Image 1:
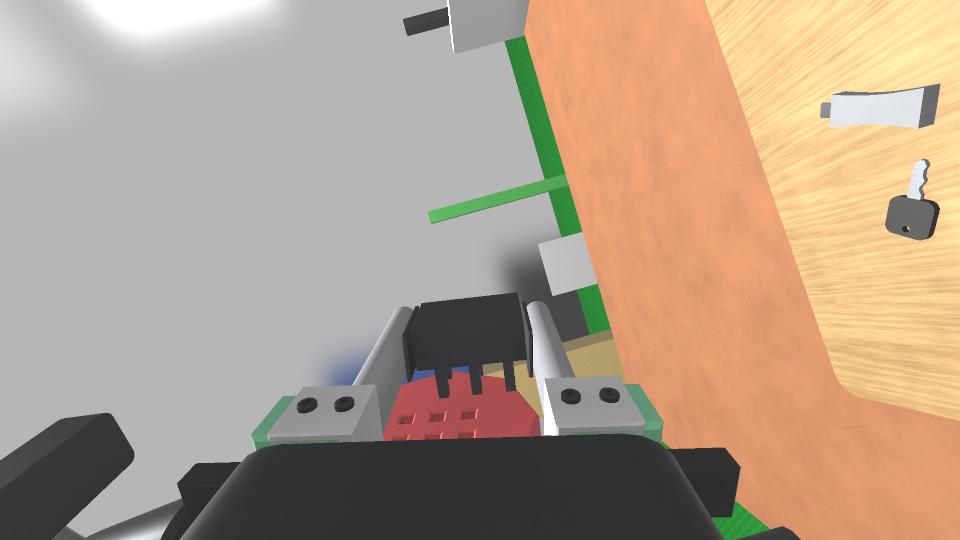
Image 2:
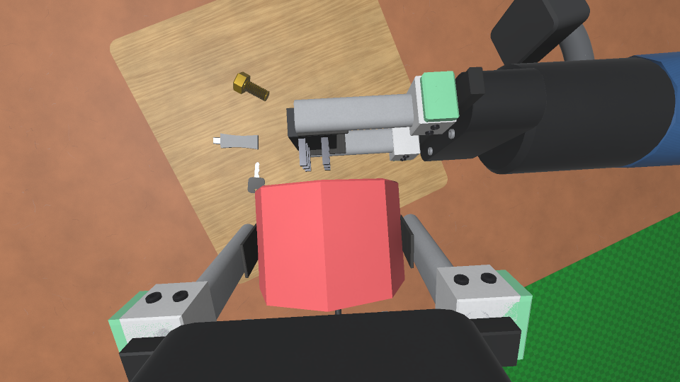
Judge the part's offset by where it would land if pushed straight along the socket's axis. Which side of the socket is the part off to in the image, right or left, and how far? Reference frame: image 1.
Right, 18.1 mm
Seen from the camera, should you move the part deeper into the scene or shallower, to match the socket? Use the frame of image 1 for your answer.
Shallower
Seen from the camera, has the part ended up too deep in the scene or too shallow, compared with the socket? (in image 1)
Too deep
